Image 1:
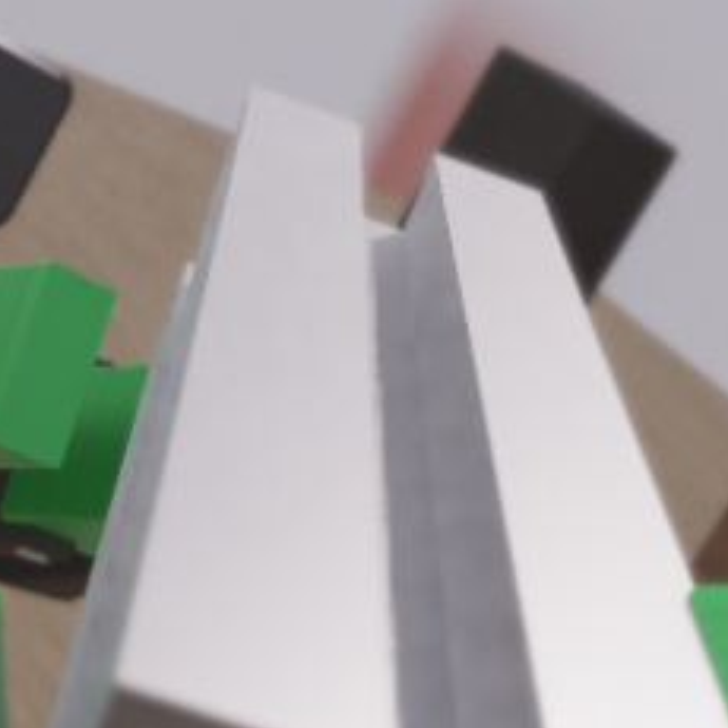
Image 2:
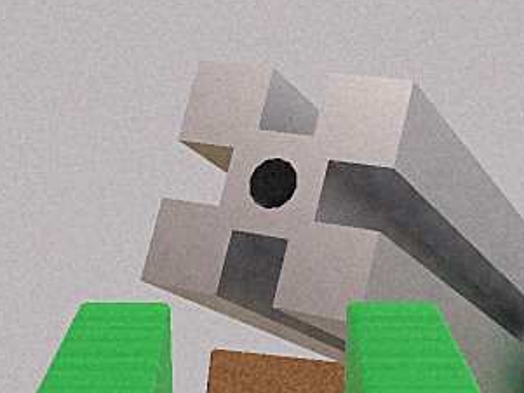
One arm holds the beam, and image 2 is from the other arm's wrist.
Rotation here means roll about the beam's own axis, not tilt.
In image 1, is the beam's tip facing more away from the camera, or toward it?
Away
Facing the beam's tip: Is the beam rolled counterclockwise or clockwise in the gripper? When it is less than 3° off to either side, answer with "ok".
Counterclockwise
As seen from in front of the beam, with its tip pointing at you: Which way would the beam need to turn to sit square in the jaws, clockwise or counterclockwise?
Clockwise
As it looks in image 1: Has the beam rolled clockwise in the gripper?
Yes
